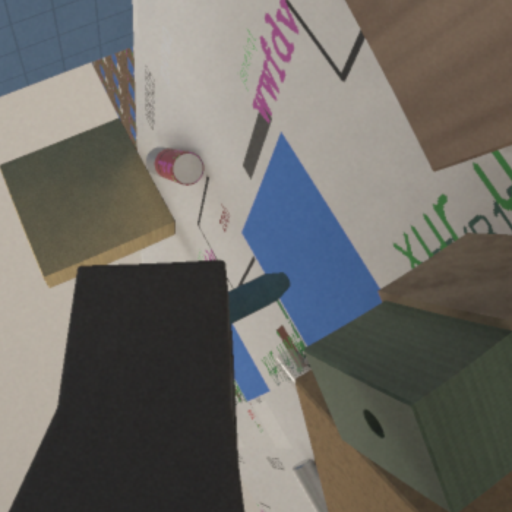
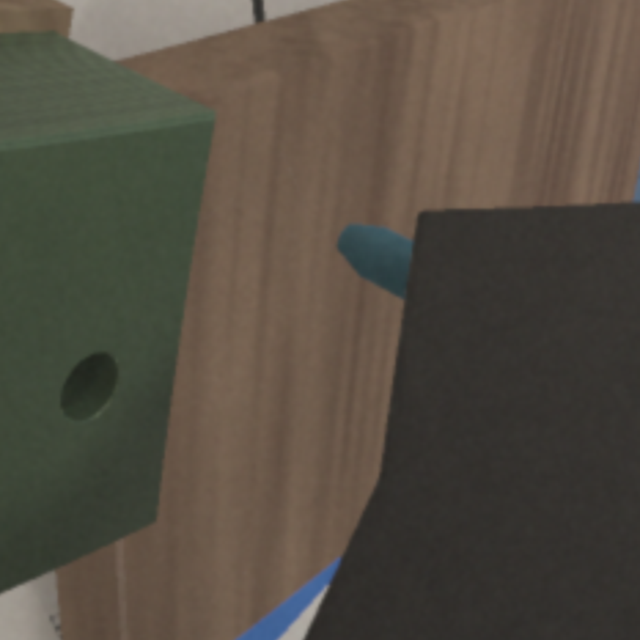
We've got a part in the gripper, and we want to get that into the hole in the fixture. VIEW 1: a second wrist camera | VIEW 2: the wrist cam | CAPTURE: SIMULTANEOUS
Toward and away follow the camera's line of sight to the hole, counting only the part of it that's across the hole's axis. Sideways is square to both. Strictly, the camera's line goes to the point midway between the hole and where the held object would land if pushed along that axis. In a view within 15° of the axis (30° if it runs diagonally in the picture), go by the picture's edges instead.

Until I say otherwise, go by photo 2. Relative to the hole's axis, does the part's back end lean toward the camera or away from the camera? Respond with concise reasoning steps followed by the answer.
If it were straight, the part would be seen about 61° from end-on
It's seen about 65° from end-on
Its back end leans 65 - 61 = 4° away from the camera, so its leading end points toward the camera
So: Away
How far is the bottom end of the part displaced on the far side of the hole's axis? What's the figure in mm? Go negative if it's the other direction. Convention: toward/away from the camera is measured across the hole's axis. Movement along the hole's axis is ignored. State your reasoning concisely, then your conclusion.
Photo 2: leading end at (346, 237), hole at (91, 388)
Photo 1: leading end at (285, 279), hole at (373, 424)
Let g be the gap along the axis, d the offset away from photo 2's camera, and s the offset downward in photo 2
s ≈ -19.2 mm
In photo 2 it looks 10.2 mm out along the axis: 0.81 g + 0.58 d + 0.08 s = 10.2
In photo 1 it looks -0.7 mm out along the axis: 0.96 g - 0.26 d - 0.13 s = -0.7
Solving: g = 1.6 mm, d = 18.1 mm
So: 18.1
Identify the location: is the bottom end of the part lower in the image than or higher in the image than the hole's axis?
Higher
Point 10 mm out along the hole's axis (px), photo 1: (316, 458)
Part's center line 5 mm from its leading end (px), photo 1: (257, 294)
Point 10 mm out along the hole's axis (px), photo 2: (202, 460)
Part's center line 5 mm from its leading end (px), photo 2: (397, 265)
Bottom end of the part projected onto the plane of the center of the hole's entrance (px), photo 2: (330, 229)
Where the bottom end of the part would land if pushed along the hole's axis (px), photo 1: (294, 274)
